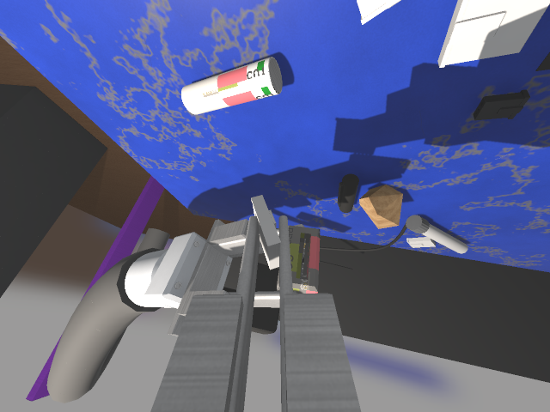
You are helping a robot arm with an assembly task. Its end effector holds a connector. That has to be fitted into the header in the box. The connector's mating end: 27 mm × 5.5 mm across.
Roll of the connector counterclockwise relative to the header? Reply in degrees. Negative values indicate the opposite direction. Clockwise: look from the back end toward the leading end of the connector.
28
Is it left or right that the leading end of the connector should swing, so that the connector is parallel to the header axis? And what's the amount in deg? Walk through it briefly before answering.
Leading end at (267, 246)
20 mm back along its center line: (265, 228)
If it were straight, that would be at (264, 228)
The difference has a component of 0.8 px right
At about 2.01 px/mm, that's 0.8 / 2.01 = 0.4 mm
Its back end leans asin(0.4 / 20) = 1° that way, so its leading end points left
Answer: Right, 1°
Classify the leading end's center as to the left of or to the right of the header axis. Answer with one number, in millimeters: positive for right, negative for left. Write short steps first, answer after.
Leading end at (267, 246), header at (304, 254)
Gap along the axis ≈ 0.3 mm
Pushed straight in, it lands at (267, 247)
Its miss has a component of 36.7 px left
Scale that way ≈ 1.76 px/mm
Offset = 36.7 / 1.76 = 20.9 mm
Answer: -20.9
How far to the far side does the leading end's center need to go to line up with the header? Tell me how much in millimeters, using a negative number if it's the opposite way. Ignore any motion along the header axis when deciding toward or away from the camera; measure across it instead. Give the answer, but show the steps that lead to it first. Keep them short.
Leading end at (267, 246), header at (304, 254)
Gap along the axis ≈ 0.3 mm
Pushed straight in, it lands at (267, 247)
Its miss has a component of 6.5 px to the far side
Scale that way ≈ 1.62 px/mm
Offset = 6.5 / 1.62 = 4.0 mm
Answer: -4.0
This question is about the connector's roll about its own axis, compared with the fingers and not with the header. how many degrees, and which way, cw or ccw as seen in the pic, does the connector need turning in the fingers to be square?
19° cw
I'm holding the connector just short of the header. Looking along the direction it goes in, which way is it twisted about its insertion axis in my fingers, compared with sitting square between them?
Counterclockwise
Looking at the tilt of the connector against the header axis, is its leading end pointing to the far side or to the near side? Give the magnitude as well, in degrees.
0°
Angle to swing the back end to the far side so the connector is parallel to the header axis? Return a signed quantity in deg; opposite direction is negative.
0
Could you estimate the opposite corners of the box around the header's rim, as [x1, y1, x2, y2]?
[295, 232, 311, 279]
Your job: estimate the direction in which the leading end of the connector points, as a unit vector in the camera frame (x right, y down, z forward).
[0.00, 0.62, 0.79]
